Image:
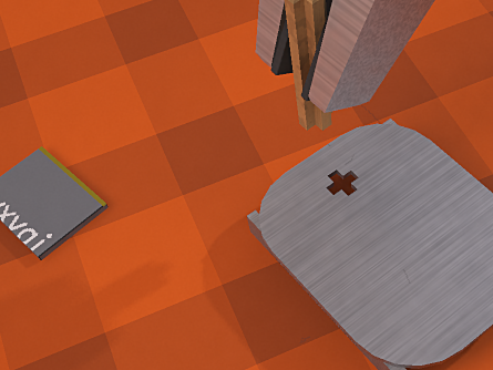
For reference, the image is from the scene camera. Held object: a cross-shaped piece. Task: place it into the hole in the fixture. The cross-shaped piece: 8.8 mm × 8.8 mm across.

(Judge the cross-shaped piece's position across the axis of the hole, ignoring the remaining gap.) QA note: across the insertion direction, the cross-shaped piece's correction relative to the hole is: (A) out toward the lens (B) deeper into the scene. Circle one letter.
A
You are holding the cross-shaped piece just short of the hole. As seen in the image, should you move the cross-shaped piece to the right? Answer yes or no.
Yes
